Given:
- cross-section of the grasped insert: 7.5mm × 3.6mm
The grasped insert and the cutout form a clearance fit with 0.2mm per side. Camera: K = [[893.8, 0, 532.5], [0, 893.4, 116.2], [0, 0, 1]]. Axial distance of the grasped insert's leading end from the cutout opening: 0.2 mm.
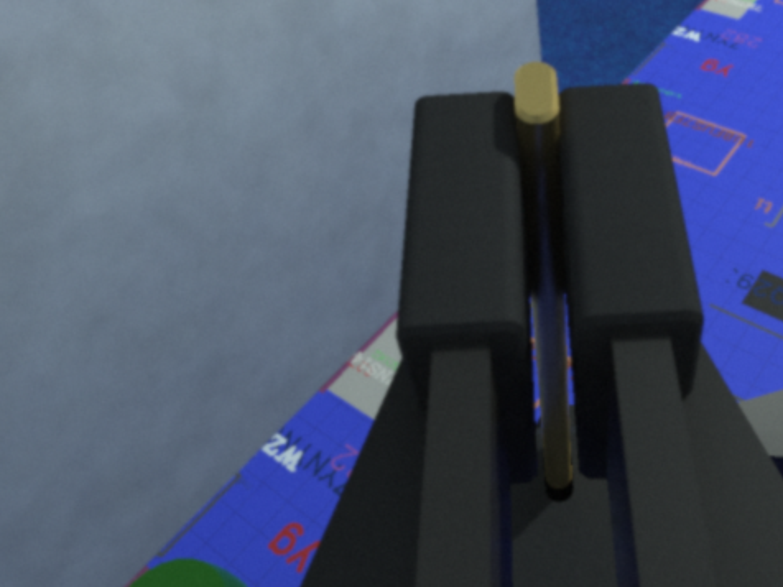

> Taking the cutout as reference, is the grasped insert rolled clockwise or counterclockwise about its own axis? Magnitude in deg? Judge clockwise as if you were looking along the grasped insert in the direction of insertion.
0.1° counterclockwise
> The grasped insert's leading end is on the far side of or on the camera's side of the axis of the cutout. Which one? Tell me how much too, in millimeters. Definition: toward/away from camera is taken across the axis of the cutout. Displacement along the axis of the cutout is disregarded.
1.4 mm to the far side
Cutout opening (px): (558, 473)
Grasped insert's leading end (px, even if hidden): (557, 463)
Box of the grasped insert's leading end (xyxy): [547, 440, 568, 486]
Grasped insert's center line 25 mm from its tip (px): (552, 372)
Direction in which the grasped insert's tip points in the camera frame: [0.04, 0.71, 0.70]
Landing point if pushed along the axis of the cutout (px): (557, 463)
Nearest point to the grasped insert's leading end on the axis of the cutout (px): (558, 473)
